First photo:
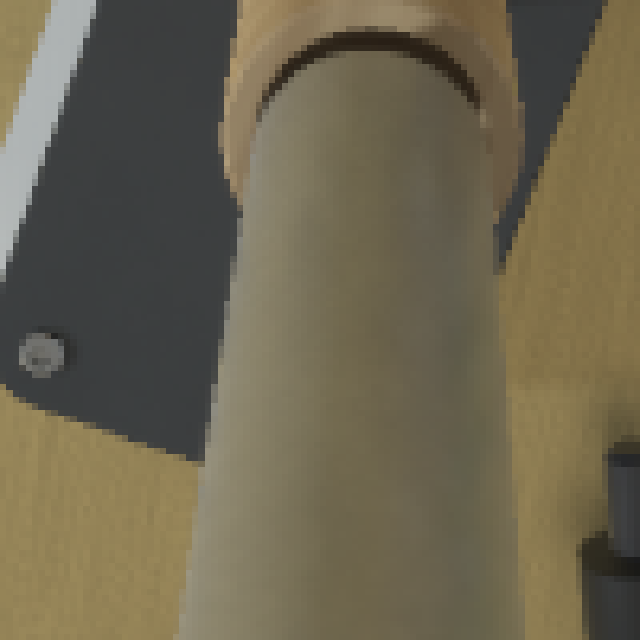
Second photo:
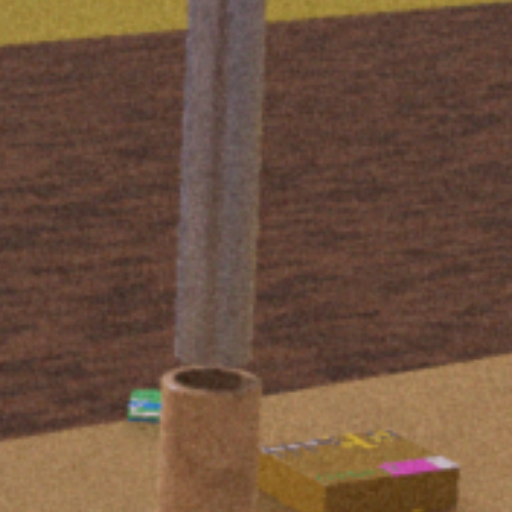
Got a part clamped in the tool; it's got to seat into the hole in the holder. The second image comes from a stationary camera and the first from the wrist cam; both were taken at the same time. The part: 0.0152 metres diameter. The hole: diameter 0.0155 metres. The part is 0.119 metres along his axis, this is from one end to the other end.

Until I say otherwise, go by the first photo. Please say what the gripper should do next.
It's lined up and straight, so slide it straight in.
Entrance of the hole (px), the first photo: [371, 140]
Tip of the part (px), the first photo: [369, 163]
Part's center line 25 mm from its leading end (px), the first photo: [364, 309]
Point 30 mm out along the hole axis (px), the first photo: [370, 312]
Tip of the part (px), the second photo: [212, 356]
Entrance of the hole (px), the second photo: [212, 379]
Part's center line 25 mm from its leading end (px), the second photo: [218, 232]
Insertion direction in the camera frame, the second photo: [-0.03, 0.99, 0.17]
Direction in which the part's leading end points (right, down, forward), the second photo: [-0.03, 0.99, 0.16]
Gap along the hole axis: 4.6 mm
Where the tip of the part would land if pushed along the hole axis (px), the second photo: [211, 379]
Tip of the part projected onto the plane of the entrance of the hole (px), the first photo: [370, 140]
